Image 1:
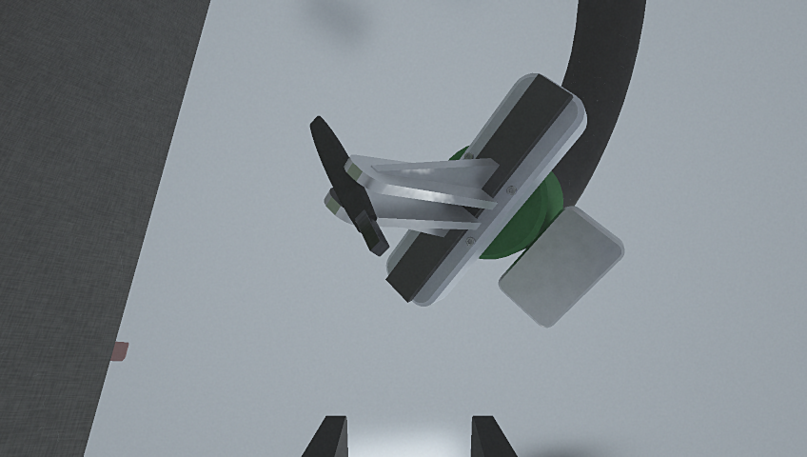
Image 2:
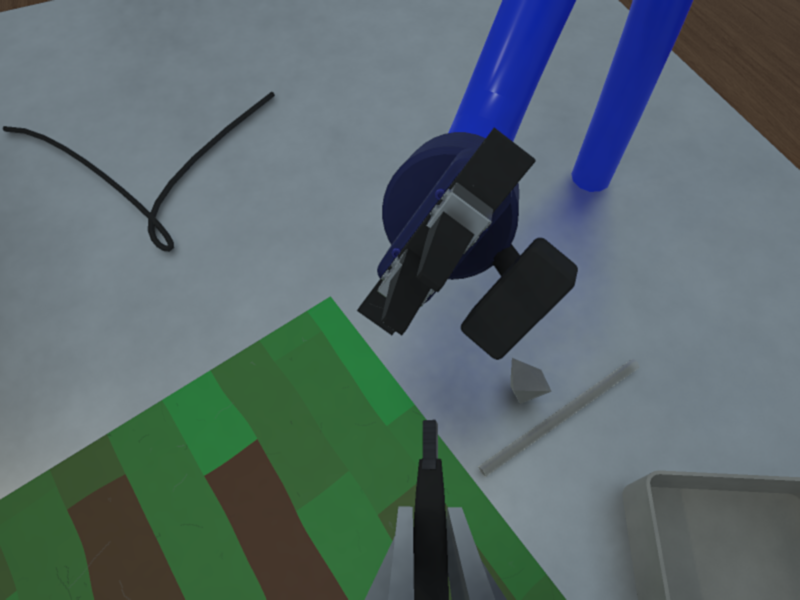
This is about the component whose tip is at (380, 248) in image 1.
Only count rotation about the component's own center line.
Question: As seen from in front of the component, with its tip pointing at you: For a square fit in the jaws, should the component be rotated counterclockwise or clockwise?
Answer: Counterclockwise
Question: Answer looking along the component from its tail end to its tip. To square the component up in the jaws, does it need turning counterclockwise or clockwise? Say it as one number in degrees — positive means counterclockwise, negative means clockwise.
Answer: -13.2
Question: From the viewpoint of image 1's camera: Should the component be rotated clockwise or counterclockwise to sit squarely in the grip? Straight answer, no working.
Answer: Counterclockwise
